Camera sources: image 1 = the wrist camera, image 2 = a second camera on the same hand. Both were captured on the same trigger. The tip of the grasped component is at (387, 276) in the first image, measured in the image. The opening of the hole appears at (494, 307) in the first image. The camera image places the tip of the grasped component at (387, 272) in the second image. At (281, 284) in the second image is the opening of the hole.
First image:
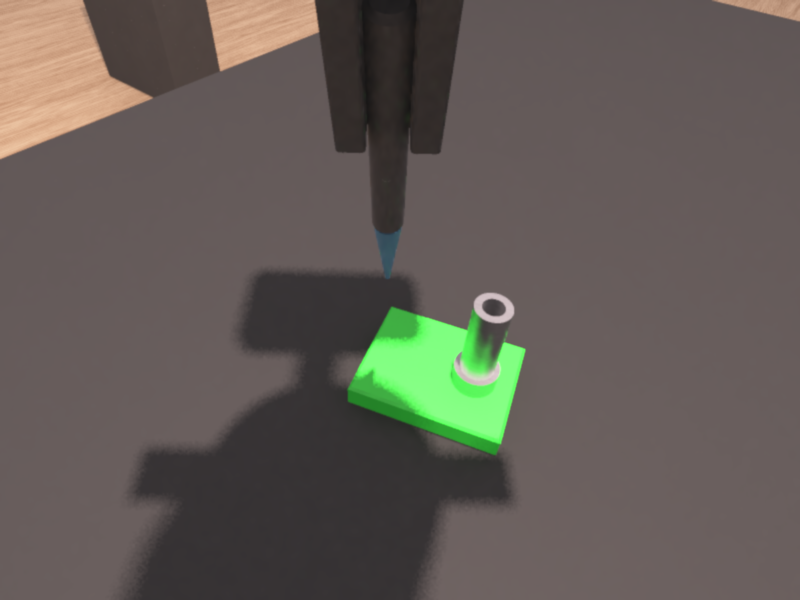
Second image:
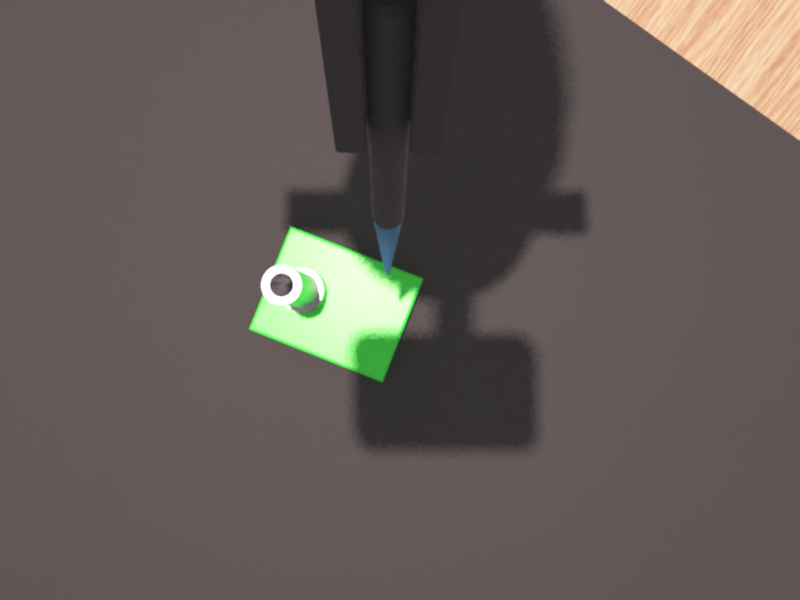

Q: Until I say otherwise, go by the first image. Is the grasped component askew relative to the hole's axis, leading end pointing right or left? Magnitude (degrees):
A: 2° left

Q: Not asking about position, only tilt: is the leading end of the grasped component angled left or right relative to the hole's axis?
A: left

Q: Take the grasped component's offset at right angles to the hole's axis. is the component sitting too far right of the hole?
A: no

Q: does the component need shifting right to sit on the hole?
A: yes

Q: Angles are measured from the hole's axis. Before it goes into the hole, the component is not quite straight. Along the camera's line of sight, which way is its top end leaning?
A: Toward the camera

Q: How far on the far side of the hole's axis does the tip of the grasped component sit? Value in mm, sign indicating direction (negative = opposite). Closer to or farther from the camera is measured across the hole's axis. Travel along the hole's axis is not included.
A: -9.4
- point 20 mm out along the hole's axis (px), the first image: (507, 261)
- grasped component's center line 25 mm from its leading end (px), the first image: (387, 233)
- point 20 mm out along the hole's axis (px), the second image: (264, 280)
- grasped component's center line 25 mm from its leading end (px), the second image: (387, 228)
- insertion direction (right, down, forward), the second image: [0.01, 0.03, 1.00]
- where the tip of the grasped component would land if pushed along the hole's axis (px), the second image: (389, 276)
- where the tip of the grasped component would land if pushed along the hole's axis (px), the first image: (385, 311)

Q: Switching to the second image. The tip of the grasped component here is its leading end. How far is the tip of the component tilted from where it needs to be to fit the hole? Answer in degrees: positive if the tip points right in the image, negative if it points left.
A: -2°

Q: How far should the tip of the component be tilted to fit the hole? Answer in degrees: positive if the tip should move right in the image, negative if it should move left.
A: +2°
